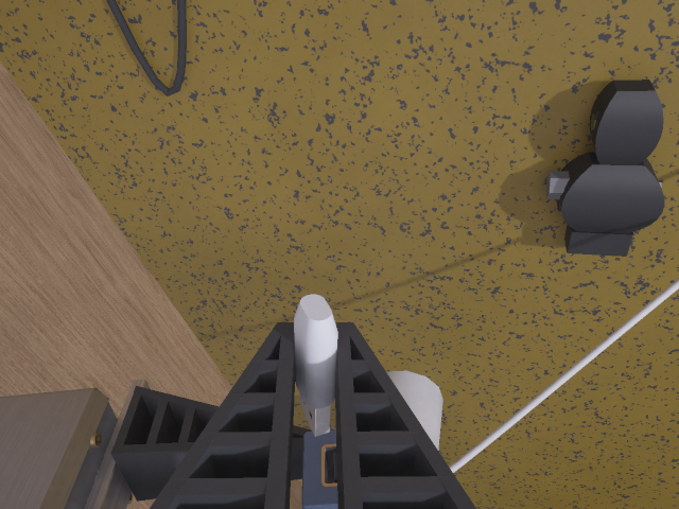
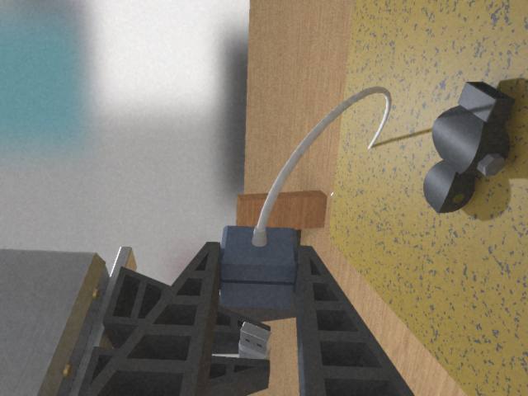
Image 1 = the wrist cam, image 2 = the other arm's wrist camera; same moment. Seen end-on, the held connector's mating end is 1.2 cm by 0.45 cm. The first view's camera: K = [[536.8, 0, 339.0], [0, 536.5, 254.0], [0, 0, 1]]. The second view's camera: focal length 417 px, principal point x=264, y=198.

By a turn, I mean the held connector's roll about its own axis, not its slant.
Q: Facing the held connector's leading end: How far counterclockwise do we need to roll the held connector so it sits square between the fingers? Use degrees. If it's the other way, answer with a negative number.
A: 21
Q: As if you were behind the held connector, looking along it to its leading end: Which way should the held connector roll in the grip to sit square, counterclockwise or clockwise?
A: Clockwise
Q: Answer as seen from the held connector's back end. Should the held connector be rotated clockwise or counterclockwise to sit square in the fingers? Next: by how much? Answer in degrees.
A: Clockwise, 21°
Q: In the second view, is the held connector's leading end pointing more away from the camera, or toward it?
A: Toward
